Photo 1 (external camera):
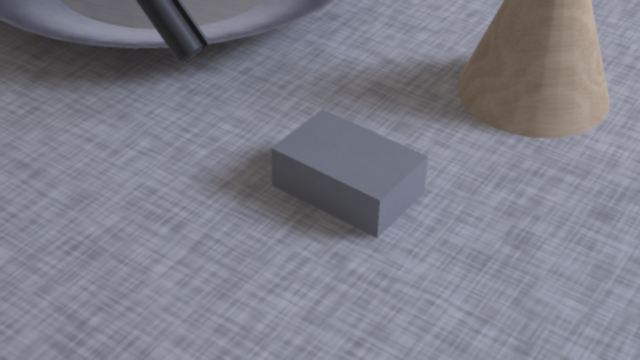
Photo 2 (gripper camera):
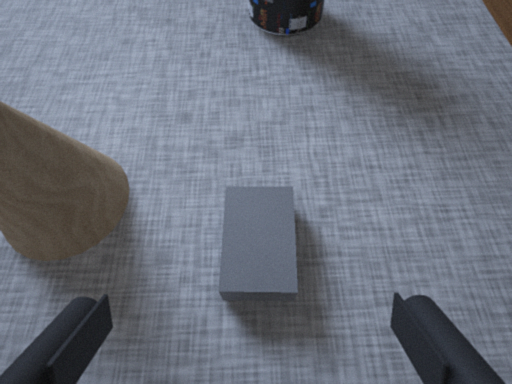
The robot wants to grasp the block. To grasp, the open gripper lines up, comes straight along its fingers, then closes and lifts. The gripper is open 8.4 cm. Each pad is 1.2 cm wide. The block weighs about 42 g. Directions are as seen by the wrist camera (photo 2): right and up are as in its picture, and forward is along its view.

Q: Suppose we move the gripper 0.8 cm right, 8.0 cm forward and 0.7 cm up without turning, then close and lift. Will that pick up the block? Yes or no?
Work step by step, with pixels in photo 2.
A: Open fingertips: (190, 243) and (343, 242)
Their height above the table: 1.1 cm
Way in: clear.
The fingers overlap it by 2.1 cm from their tips.
Width at the pads: 3.8 cm
Once gripped, the pads press on it head-on.
Weight: about 42 g
Center of mass: (259, 242)
The pads can hold that.
Answer: Yes
